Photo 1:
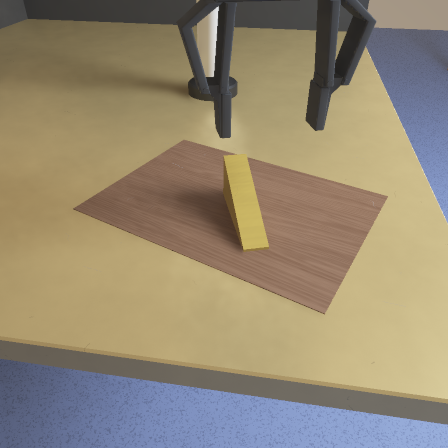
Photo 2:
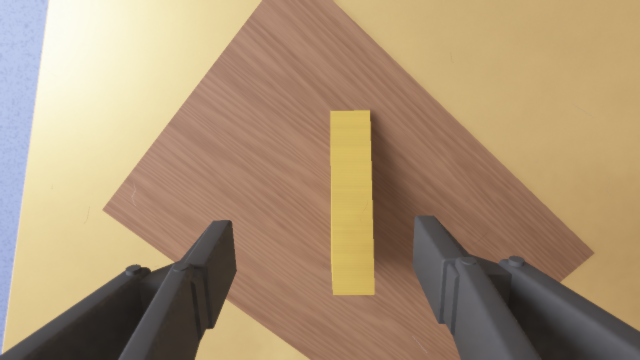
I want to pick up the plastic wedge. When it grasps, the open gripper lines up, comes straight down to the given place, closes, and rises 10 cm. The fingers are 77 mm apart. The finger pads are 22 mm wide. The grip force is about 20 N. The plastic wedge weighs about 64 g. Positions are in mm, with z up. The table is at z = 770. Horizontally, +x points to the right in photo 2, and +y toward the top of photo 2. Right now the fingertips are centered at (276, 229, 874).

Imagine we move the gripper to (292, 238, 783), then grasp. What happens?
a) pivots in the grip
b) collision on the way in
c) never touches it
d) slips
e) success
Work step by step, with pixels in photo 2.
Open fingertips: (287, 171) and (406, 168)
Their height above the table: 13 mm
Way in: clear.
The fingers overlap it by 11 mm from their tips.
Width at the pads: 25 mm
Once gripped, the pads press on it head-on.
Weight: about 64 g
Center of mass: (350, 217), 31 mm horizontally from the middle of where it's gripped
The pads can hold that.
Answer: e
